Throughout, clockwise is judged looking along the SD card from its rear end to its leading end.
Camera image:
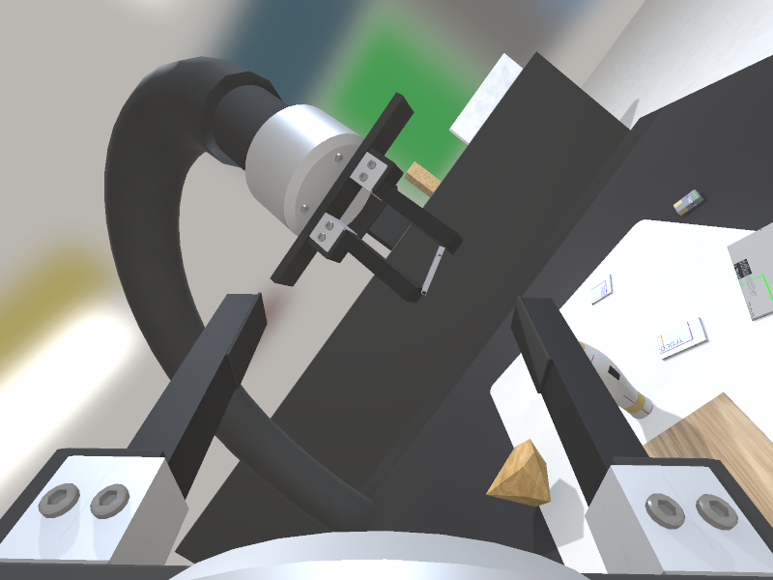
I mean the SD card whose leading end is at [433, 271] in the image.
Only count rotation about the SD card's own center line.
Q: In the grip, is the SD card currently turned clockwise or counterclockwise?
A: clockwise
